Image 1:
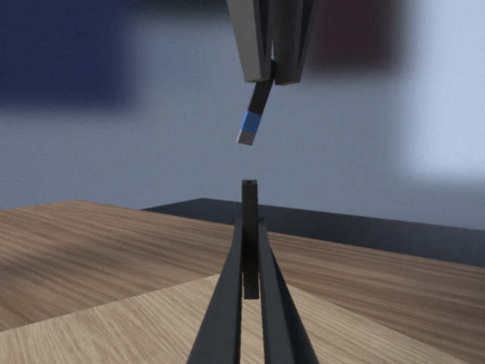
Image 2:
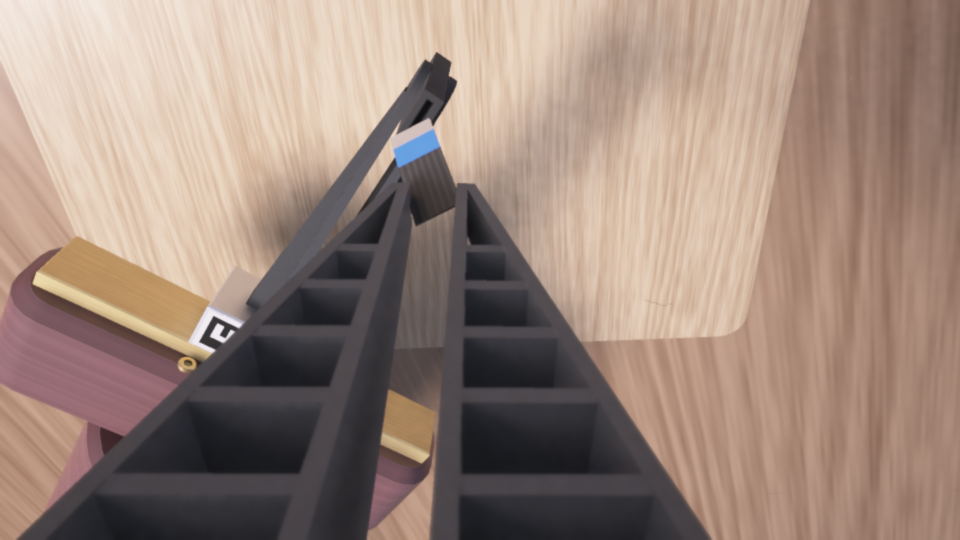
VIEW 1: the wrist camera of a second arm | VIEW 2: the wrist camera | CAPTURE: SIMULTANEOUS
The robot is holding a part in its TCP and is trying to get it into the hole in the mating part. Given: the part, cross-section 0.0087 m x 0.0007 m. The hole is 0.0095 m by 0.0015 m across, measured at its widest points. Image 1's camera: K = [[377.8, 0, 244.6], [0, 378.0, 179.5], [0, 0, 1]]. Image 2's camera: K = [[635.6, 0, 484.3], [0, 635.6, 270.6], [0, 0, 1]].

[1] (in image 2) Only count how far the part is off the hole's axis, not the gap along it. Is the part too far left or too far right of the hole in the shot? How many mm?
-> Left, 1.2 mm
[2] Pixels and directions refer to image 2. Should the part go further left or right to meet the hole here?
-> right
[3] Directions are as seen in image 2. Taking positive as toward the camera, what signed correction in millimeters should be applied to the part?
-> -1.7 mm
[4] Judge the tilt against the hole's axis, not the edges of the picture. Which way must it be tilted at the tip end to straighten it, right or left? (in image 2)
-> right
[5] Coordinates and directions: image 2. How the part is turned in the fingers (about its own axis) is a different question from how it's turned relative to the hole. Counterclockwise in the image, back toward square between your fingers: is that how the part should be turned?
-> No
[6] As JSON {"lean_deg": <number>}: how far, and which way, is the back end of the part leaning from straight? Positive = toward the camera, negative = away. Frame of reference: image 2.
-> {"lean_deg": -7.7}
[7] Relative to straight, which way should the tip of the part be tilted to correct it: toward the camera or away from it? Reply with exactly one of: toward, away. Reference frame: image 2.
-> away
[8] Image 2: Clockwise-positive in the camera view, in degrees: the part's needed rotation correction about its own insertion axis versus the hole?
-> -31.9°
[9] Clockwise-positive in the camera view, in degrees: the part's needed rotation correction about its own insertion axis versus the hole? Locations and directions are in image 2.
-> -31.9°
